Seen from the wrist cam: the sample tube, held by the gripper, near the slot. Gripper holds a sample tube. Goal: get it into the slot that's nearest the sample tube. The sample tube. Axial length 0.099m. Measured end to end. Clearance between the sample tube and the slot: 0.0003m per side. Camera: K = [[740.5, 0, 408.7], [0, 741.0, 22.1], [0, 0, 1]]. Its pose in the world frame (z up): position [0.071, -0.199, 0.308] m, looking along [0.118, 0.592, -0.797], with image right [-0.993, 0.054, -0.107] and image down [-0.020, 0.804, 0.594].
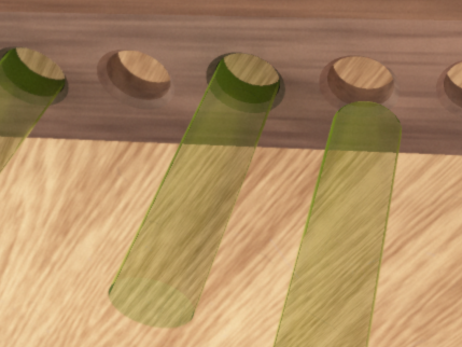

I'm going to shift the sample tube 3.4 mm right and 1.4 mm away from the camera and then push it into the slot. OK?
Not yet. That move goes the wrong way. Move the sample tube 3.4 mm left and 1.4 mm away from the camera. Then push it straight in.
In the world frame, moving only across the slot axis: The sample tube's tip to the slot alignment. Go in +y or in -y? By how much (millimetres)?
+y, 0.5 mm
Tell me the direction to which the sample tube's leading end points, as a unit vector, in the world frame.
[0.00, 0.00, -1.00]
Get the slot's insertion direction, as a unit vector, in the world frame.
[0.00, 0.00, -1.00]
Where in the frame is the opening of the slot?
(359, 87)
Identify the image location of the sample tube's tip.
(367, 124)
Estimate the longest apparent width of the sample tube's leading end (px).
63 px
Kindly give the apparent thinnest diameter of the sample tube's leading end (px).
44 px
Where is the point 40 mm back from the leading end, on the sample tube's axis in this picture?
(330, 299)
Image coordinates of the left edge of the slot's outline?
(326, 79)
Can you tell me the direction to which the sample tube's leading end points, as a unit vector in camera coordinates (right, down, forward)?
[0.10, -0.59, 0.80]
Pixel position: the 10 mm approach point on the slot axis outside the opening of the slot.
(351, 119)
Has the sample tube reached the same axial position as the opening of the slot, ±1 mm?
No
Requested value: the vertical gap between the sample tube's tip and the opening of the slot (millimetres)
11.8 mm
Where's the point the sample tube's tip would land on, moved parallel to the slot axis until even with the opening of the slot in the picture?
(376, 86)
